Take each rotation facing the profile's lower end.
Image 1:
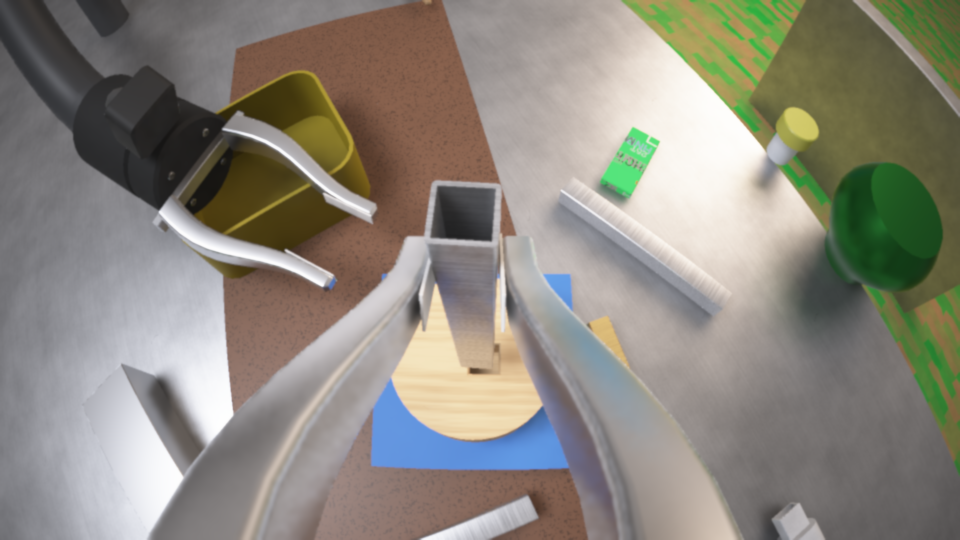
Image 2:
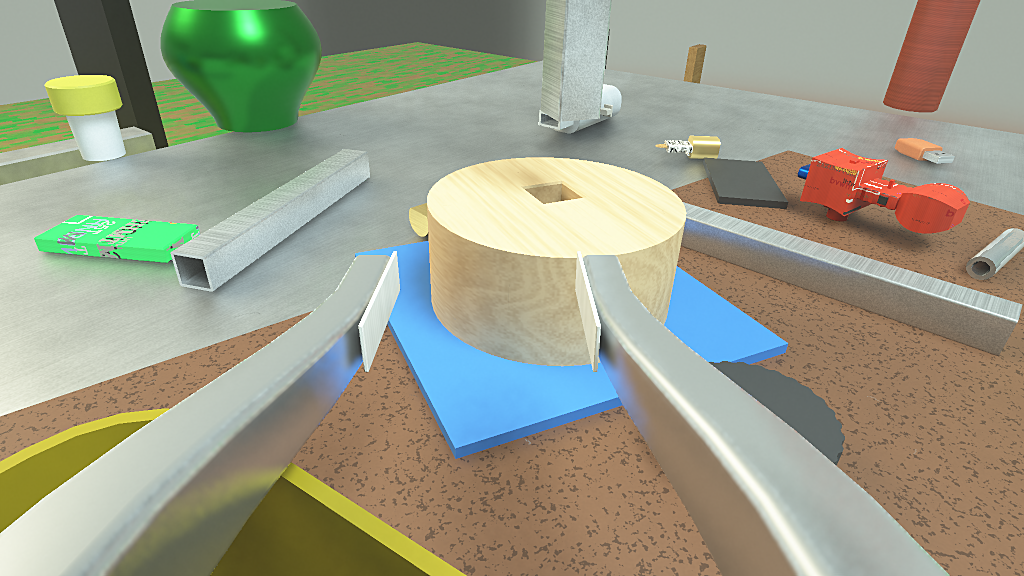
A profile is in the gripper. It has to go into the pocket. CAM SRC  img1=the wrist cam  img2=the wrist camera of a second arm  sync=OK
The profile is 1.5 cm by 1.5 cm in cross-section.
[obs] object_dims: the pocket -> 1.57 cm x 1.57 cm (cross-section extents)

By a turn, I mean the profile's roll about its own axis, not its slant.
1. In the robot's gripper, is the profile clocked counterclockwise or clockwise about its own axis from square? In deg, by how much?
3.9° counterclockwise
